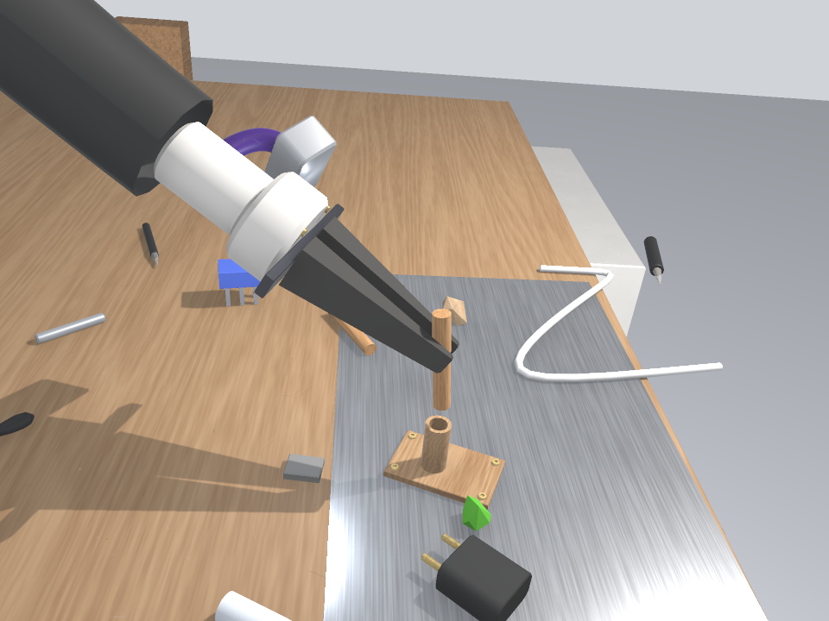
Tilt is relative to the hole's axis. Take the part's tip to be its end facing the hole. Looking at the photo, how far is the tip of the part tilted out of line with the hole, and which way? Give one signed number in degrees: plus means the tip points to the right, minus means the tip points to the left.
6°
